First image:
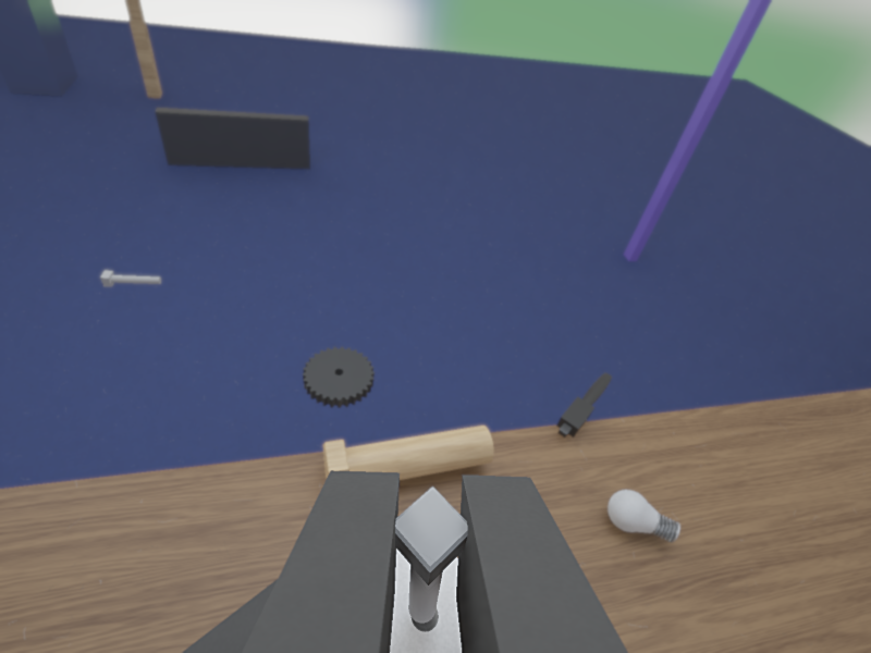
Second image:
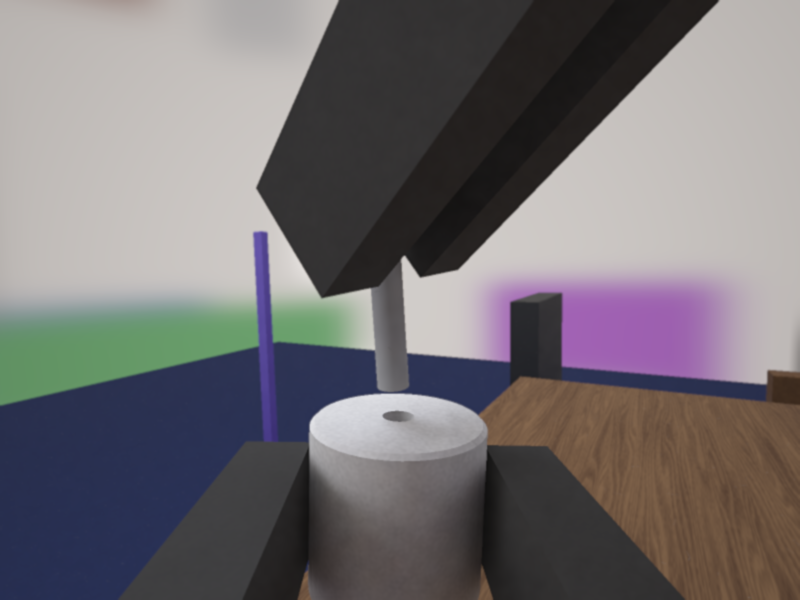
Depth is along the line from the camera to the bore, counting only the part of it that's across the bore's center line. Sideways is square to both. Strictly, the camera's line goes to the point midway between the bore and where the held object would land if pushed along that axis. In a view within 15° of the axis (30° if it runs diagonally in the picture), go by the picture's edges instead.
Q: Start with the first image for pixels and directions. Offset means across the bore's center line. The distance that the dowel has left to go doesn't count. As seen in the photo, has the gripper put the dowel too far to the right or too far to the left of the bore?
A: It has put it too far to the left.
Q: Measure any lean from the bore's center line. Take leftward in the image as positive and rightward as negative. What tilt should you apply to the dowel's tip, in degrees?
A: 6°
